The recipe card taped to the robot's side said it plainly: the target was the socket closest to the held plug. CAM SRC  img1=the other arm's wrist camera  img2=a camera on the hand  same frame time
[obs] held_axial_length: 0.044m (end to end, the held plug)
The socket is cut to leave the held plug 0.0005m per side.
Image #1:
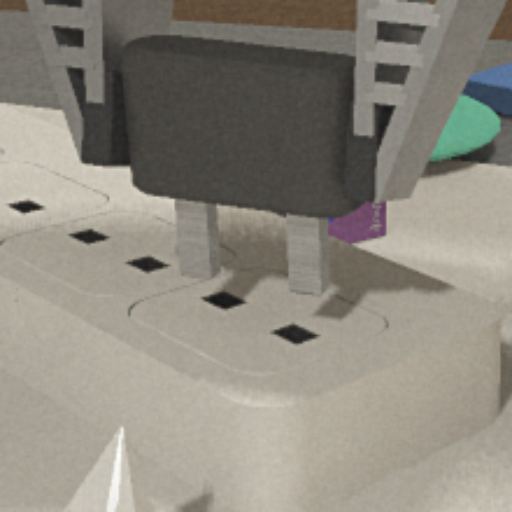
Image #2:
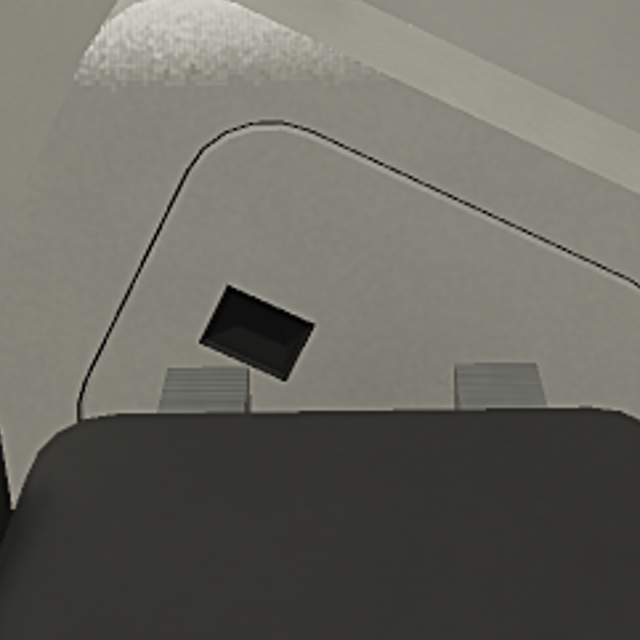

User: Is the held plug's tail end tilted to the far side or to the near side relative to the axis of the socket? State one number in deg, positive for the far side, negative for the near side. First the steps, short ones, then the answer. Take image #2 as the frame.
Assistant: Tip at [351, 386]
30 mm back along its center line: [356, 628]
If it were straight, that would be at [356, 624]
The difference has a component of 4.0 px to the far side
At about 15.2 px/mm, that's 4.0 / 15.2 = 0.3 mm
Its tail end leans asin(0.3 / 30) = 1° that way, so its tip points to the near side
Answer: 1
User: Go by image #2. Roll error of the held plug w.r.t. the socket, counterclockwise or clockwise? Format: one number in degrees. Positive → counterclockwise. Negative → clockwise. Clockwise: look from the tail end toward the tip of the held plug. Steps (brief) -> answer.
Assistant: Across its tip, its midline runs from [169, 388] to [535, 383]
Matched to the socket, that would run from [185, 311] to [514, 459]
So it's rolled about 27° counterclockwise
Answer: 27
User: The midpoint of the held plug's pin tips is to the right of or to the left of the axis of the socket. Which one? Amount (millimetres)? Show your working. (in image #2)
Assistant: Tip at [351, 386], socket at [375, 387]
Gap along the axis ≈ 9.2 mm
Pushed straight in, it lands at [350, 334]
Its miss has a component of 22.9 px left
Scale that way ≈ 11.98 px/mm
Offset = 22.9 / 11.98 = 1.9 mm
Answer: Left, 1.9 mm
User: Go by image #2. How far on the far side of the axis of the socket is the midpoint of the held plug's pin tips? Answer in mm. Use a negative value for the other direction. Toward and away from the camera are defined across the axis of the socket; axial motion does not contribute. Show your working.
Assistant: Image #2: tip at [351, 386], socket at [375, 387]
Image #1: tip at [254, 283], socket at [258, 316]
Let g be the gap along the axis, d the offset away from image #2's camera, and s the offset to the right in image #2
s ≈ -1.9 mm
In image #2 it looks -0.2 mm out along the axis: 0.45 g + 0.89 d + 0.01 s = -0.2
In image #1 it looks 6.3 mm out along the axis: 0.91 g + 0.37 d + 0.18 s = 6.3
Solving: g = 9.3 mm, d = -4.9 mm
Answer: -4.9
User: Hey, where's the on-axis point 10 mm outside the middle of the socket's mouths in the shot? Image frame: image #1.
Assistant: [256, 269]
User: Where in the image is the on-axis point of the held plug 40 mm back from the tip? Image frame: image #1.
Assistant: [243, 71]
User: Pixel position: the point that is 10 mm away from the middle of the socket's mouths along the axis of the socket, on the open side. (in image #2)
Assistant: [378, 447]
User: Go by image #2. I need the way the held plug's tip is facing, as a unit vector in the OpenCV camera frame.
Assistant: [0.01, -0.23, 0.97]
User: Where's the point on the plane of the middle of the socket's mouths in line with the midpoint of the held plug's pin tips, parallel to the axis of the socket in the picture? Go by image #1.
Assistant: [257, 327]
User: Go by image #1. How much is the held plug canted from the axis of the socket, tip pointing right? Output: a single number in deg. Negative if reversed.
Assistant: 0
